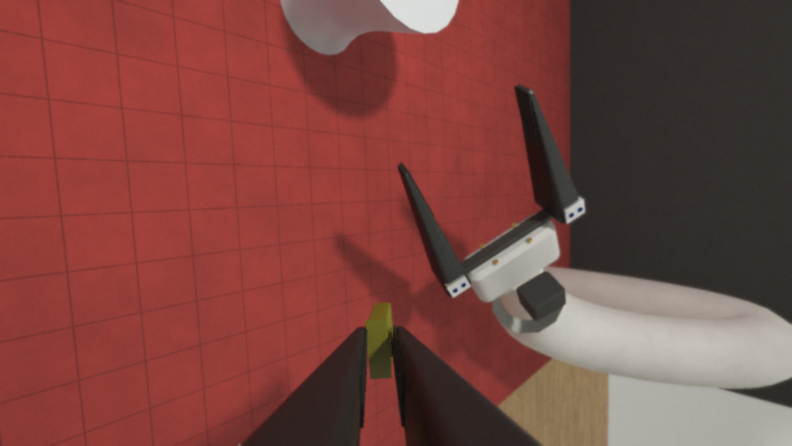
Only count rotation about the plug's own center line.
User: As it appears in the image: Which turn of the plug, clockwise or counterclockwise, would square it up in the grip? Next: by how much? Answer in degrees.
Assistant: clockwise, 5°
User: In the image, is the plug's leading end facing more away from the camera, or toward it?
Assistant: away
